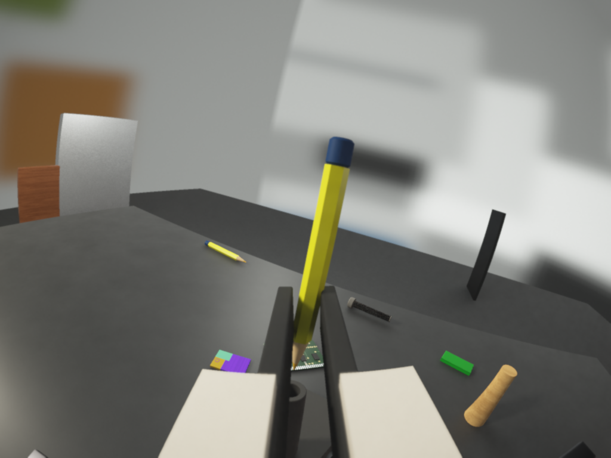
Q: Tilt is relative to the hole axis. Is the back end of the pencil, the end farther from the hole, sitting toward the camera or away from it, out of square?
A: Toward the camera

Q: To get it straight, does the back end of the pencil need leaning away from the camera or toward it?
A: Away from the camera

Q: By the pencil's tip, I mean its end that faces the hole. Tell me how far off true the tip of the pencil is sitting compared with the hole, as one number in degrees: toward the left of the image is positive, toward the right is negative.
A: 5°

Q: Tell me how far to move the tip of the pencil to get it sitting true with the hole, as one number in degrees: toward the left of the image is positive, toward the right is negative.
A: -5°
